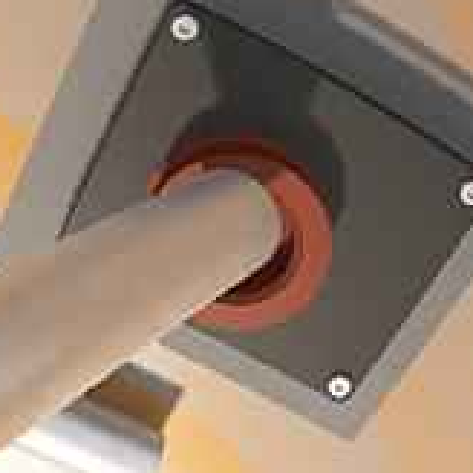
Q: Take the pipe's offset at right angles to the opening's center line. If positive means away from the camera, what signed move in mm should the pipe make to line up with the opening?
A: +12.1 mm

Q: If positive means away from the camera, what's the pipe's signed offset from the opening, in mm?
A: -12.1 mm

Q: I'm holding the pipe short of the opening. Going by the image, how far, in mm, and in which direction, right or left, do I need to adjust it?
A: 1.1 mm, right

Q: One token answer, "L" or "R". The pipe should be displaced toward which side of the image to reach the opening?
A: R

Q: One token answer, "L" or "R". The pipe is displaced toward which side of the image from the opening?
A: L

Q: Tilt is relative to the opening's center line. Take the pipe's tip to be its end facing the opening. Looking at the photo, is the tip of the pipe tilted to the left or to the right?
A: To the right.

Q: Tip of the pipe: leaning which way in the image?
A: Right
